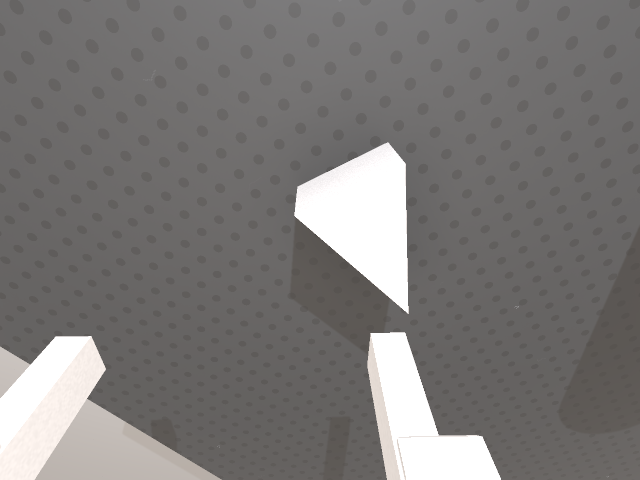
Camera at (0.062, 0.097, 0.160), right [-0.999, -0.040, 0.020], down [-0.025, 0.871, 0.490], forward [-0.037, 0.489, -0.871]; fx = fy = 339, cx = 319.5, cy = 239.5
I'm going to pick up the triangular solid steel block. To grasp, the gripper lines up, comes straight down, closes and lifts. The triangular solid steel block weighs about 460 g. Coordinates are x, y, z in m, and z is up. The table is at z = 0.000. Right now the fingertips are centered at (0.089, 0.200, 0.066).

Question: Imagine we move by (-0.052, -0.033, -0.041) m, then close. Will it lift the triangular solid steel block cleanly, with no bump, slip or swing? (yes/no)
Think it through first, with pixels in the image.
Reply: Open fingertips: (247, 230) and (476, 229)
Their height above the table: 0.025 m
Way in: clear.
The fingers overlap it by 0.009 m from their tips.
Width at the pads: 0.042 m
Once gripped, the pads press on it about 20° from head-on.
Weight: about 460 g
Center of mass: (365, 220), 0.004 m horizontally from the middle of where it's gripped
The pads can hold that.
Answer: yes
